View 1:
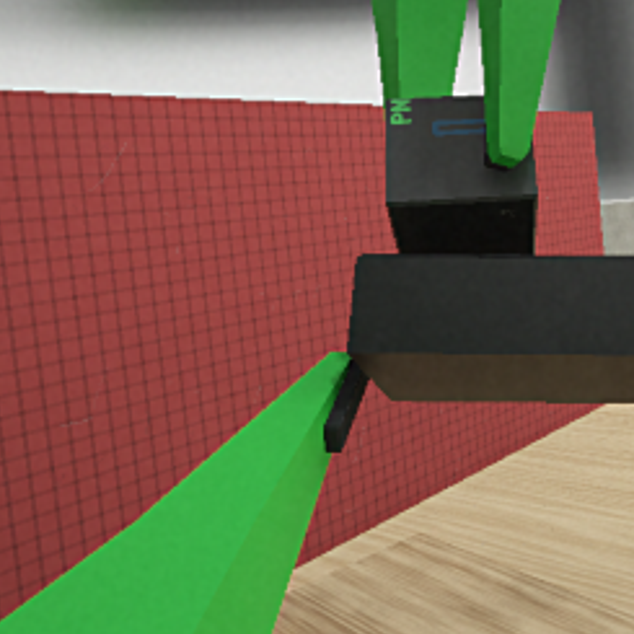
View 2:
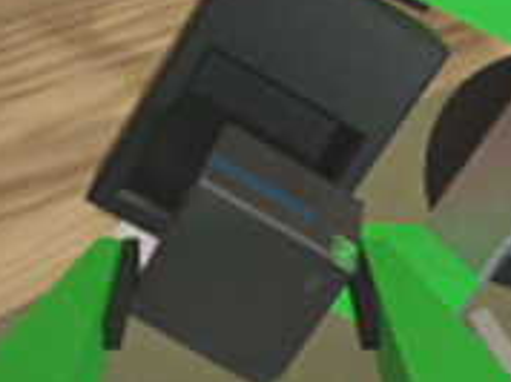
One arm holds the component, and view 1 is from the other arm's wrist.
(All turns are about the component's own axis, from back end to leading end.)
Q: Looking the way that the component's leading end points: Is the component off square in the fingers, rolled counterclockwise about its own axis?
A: no

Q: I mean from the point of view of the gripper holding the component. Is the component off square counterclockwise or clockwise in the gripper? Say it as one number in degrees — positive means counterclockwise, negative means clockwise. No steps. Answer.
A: -29

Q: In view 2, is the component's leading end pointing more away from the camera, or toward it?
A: away
